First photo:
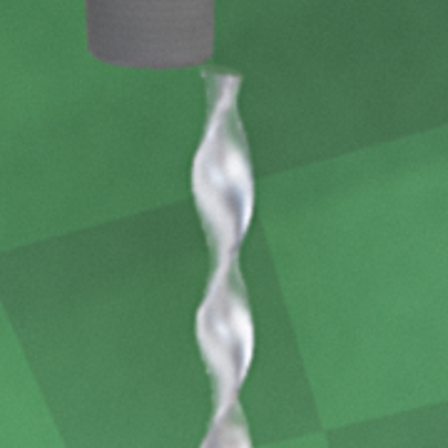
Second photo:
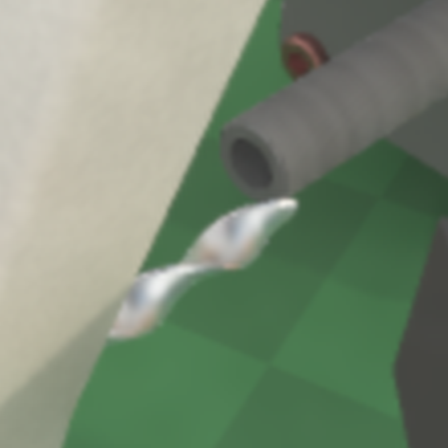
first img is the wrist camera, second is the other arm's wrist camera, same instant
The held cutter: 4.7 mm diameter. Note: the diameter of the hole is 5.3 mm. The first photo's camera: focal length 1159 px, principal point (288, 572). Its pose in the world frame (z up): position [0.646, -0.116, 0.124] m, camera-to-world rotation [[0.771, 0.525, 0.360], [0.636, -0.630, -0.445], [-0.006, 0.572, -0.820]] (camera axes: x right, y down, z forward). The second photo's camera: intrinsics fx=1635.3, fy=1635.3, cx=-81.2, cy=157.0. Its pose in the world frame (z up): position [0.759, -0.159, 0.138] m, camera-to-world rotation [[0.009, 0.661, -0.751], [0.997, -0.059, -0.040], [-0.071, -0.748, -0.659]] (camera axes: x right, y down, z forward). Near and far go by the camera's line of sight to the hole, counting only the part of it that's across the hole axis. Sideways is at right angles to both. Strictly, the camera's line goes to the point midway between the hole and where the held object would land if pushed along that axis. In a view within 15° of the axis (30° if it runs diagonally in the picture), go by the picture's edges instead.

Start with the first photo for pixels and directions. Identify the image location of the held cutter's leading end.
(221, 70)
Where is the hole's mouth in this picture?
(150, 56)
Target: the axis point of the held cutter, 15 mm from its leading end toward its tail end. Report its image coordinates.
(223, 274)
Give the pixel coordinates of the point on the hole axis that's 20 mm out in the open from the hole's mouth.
(155, 327)
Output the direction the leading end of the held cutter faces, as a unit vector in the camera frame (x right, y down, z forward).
[0.02, -0.83, -0.56]
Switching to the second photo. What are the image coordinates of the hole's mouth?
(250, 164)
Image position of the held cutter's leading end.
(281, 210)
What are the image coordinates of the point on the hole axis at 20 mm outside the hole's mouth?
(83, 268)
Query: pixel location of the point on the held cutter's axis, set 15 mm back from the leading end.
(161, 292)
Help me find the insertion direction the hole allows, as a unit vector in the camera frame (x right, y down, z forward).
[0.79, -0.44, 0.42]
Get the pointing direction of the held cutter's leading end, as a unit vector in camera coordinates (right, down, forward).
[0.78, -0.45, 0.44]
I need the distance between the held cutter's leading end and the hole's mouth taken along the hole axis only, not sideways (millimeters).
1.0
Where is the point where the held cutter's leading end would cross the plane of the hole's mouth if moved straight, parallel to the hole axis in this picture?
(289, 205)
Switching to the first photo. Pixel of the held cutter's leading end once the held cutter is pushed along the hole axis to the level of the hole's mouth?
(221, 55)
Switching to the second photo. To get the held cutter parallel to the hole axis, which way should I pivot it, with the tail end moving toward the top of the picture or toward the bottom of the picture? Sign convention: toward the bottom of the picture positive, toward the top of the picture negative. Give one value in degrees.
-1
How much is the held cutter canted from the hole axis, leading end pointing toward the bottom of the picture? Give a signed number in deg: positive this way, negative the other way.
-1
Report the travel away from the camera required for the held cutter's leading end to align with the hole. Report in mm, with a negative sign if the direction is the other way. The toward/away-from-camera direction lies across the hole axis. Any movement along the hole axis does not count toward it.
1.5
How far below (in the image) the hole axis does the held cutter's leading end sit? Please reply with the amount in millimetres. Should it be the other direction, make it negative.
4.9
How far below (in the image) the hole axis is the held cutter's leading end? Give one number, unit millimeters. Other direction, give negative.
4.9
